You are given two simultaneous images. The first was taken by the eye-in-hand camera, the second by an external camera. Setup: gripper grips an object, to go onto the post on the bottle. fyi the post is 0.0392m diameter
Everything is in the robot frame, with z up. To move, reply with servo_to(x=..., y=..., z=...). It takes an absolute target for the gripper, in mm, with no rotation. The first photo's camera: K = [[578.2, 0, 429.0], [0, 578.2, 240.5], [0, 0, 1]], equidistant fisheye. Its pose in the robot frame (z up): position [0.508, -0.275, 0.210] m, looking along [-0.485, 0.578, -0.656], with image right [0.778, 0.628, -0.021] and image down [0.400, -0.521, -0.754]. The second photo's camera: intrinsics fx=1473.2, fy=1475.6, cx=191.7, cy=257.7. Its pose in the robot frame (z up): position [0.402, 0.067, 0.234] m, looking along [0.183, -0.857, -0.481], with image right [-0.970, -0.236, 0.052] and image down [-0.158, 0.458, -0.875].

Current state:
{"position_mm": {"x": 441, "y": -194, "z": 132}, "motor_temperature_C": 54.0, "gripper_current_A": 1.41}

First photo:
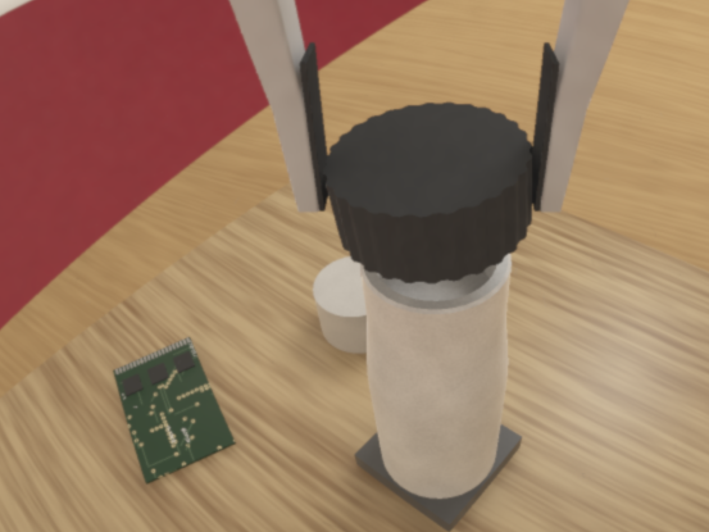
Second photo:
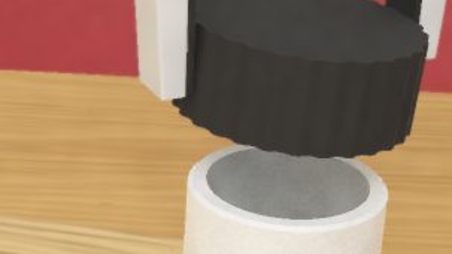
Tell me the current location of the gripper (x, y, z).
{"x": 441, "y": -194, "z": 132}
